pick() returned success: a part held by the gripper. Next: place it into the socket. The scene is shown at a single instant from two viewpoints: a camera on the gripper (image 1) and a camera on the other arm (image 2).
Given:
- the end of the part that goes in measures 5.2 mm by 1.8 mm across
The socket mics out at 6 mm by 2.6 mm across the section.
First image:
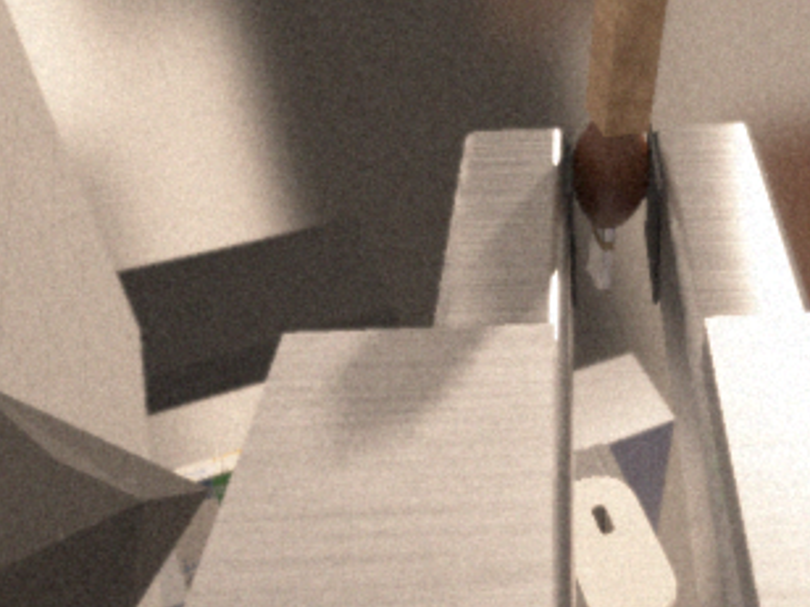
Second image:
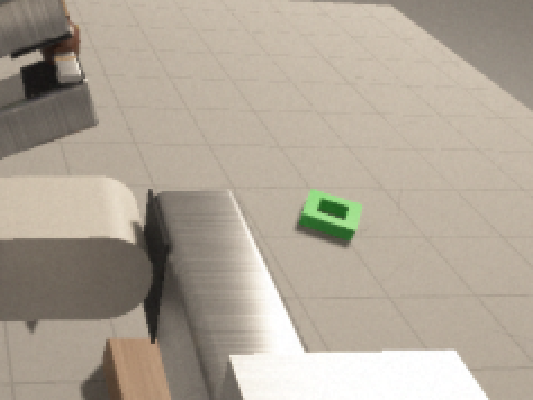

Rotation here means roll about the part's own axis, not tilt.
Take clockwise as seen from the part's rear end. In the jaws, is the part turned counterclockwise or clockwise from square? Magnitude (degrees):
Counterclockwise, 16.6 degrees
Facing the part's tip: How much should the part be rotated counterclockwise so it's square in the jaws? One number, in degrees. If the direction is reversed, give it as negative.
+16.6
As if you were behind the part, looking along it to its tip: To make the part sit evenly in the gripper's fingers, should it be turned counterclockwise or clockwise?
Clockwise
